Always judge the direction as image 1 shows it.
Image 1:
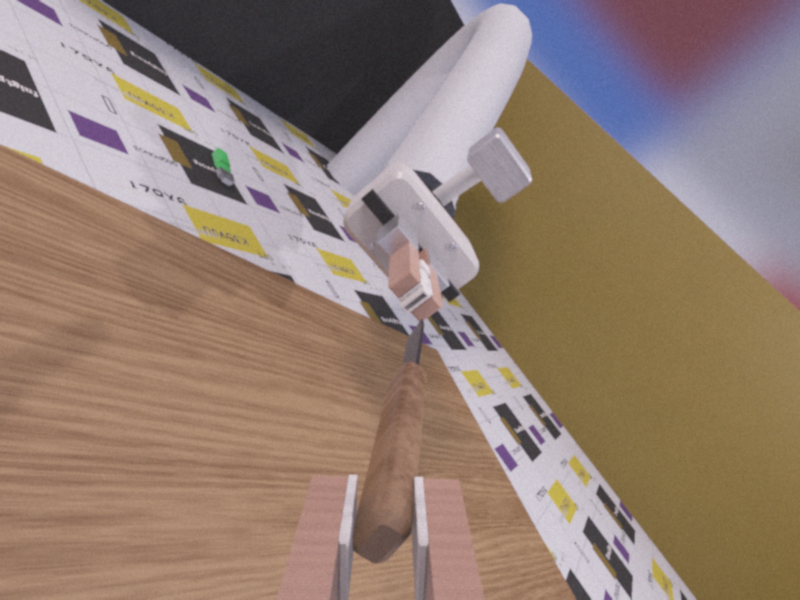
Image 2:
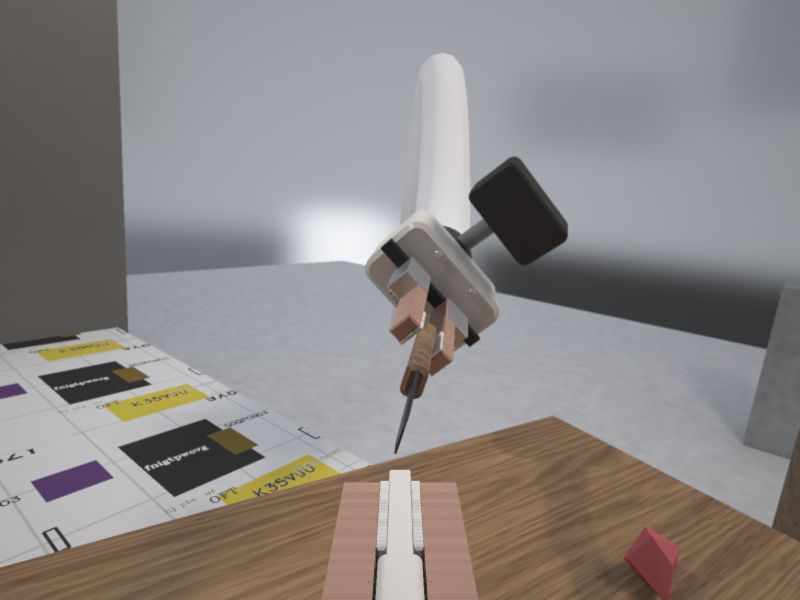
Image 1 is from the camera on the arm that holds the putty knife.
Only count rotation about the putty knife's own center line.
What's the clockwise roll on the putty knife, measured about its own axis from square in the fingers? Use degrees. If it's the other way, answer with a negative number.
31
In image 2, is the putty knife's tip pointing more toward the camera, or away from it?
toward
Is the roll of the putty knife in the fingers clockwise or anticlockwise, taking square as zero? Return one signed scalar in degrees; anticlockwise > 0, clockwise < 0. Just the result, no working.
-31
